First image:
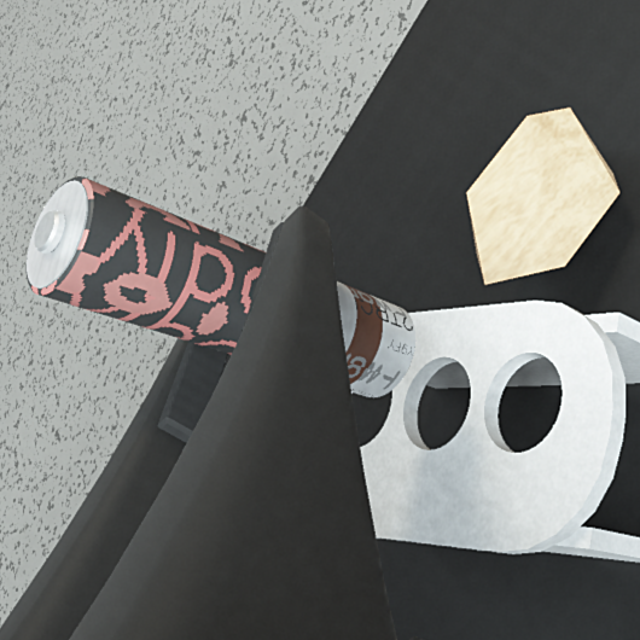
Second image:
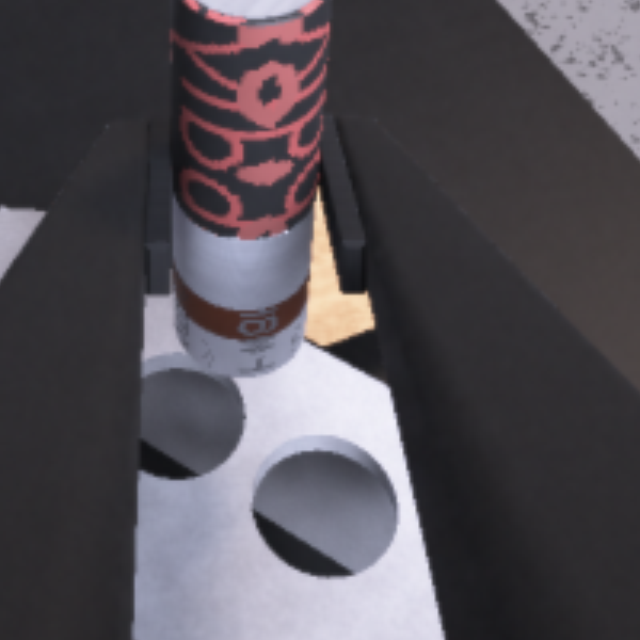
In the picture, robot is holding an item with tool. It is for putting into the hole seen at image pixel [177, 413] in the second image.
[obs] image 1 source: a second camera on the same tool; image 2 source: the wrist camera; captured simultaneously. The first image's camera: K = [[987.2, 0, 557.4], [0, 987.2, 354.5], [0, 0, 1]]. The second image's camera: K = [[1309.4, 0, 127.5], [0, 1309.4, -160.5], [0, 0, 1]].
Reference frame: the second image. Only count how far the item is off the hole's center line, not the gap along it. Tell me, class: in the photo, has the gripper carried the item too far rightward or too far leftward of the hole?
It has carried it too far rightward.
